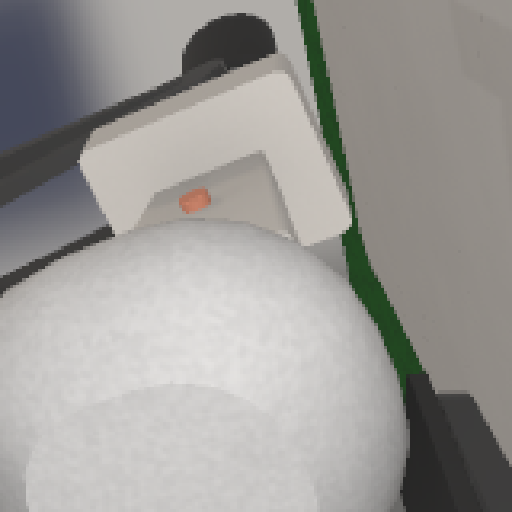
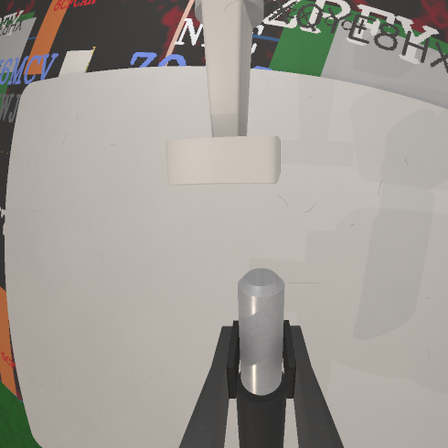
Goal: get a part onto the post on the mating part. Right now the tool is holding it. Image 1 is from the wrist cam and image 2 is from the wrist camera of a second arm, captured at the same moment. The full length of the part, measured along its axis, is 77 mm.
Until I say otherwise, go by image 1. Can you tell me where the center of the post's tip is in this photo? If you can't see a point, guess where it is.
[239, 153]
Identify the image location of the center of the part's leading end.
[219, 166]
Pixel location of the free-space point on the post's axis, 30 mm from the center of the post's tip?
[245, 218]
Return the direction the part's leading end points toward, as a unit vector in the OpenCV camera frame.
[0.10, -0.36, 0.93]
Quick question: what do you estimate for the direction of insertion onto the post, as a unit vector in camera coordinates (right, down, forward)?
[0.04, -0.33, 0.94]
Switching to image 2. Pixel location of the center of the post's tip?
[261, 276]
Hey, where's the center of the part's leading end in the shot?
[231, 177]
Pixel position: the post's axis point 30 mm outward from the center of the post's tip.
[260, 161]
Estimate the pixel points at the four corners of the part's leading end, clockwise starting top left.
[165, 186], [201, 173], [280, 172], [277, 184]
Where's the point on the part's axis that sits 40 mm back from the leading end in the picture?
[229, 25]
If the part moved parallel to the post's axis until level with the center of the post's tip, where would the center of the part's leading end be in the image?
[234, 276]
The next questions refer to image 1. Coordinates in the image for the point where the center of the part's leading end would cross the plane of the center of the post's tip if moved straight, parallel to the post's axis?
[217, 117]
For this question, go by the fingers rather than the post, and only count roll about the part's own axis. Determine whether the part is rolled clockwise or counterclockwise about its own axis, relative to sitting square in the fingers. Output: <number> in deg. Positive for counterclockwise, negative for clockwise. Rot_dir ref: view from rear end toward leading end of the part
25
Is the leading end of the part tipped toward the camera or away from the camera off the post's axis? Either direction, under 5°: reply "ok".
ok
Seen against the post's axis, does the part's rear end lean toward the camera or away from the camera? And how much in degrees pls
away, 2°
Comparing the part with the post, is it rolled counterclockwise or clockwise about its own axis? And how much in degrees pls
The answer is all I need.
clockwise, 5°
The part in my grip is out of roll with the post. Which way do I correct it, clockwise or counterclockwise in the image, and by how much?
Counterclockwise, by 5°.
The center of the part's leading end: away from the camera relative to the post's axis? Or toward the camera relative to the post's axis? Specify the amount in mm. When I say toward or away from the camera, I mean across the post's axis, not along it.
toward, 6.4 mm
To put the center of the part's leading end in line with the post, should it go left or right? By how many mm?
right, 3.1 mm
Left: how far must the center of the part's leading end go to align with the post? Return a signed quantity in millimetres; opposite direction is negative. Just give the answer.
-3.1
